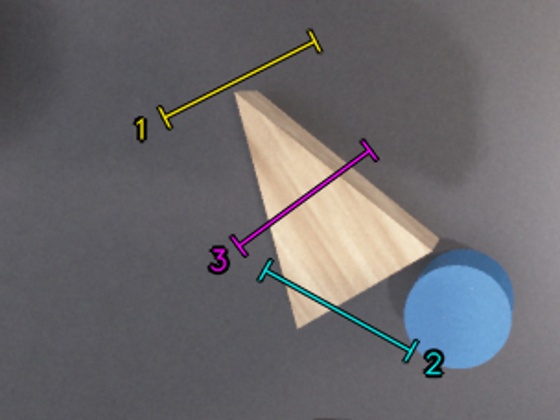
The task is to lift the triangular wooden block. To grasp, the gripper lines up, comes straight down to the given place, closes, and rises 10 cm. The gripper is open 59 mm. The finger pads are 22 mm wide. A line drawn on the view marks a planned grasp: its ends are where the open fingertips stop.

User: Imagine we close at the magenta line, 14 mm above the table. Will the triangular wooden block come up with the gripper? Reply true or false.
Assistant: true
